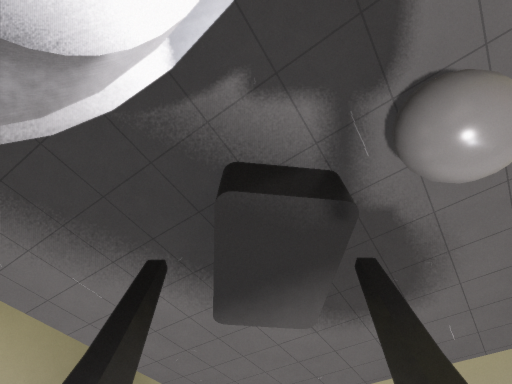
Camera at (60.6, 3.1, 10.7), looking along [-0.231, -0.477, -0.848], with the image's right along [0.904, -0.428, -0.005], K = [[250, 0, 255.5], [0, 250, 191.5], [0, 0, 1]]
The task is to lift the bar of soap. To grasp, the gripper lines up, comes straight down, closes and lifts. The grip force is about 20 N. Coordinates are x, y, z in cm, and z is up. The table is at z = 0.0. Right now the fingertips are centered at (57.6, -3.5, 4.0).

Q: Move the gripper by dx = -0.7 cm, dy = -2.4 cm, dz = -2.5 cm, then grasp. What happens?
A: It's held firmly, and lifts cleanly.
